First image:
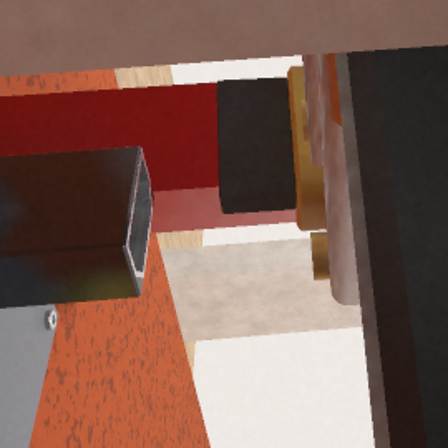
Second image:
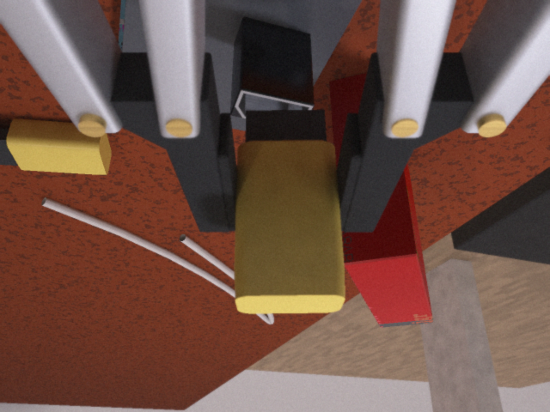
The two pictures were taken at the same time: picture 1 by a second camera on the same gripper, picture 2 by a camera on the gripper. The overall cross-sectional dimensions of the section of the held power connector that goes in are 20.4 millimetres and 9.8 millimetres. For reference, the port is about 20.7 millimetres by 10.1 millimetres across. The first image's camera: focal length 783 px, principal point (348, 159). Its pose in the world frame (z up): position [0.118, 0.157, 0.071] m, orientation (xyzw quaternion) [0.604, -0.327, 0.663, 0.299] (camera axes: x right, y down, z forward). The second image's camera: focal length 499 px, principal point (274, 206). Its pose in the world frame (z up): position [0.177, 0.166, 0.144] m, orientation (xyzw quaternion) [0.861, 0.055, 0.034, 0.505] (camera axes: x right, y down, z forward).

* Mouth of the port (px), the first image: (141, 219)
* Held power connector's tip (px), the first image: (220, 152)
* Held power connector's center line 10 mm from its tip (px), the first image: (285, 148)
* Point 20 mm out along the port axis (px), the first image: (261, 209)
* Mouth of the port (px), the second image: (271, 110)
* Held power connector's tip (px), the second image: (284, 120)
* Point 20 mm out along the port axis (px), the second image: (271, 165)
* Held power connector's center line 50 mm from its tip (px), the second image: (289, 303)
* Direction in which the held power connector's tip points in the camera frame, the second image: [-0.01, -0.89, 0.45]
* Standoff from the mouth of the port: 14.9 mm
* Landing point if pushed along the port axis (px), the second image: (284, 79)
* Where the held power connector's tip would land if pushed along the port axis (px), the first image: (123, 159)
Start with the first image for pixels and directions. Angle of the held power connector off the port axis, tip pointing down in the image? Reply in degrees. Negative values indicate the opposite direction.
-0.7
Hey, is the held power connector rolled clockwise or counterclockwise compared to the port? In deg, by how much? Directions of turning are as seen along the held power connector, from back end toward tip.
Counterclockwise, 18.1°
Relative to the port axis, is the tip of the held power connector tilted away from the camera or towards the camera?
Towards
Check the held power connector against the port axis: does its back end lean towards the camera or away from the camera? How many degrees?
Away, 2.5°
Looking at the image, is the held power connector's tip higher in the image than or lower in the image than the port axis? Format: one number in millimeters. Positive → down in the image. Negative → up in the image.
-9.7
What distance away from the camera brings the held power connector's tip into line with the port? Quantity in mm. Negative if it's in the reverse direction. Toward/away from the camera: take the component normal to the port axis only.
10.3
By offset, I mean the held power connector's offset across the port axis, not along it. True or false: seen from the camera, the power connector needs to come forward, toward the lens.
False
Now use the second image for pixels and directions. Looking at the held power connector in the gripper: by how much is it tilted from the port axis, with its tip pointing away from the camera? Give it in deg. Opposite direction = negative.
-2.5
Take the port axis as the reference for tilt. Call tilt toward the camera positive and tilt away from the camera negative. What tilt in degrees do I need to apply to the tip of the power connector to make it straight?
-2.5°
